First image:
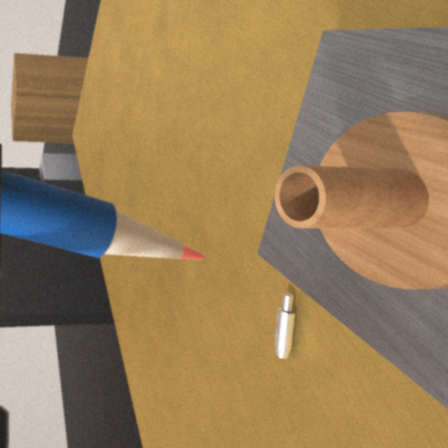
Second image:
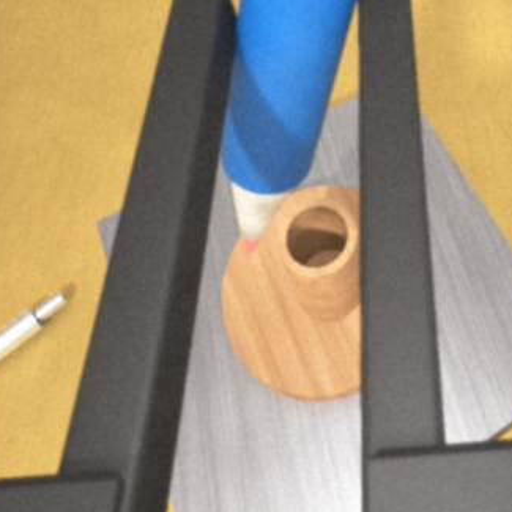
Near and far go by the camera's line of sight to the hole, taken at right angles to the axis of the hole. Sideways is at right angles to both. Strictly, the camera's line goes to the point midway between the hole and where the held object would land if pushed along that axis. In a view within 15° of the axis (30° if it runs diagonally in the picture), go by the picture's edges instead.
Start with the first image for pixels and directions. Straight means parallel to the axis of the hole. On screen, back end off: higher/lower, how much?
Higher, 14°
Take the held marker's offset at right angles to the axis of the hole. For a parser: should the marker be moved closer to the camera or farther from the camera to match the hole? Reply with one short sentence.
It should be moved farther from the camera.
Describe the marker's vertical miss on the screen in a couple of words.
Too far down
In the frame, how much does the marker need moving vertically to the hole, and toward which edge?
22.0 mm, toward the top edge
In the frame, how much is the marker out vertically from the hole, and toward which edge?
22.0 mm, toward the bottom edge
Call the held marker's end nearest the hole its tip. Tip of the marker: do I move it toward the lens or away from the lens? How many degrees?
Toward the lens, 8°
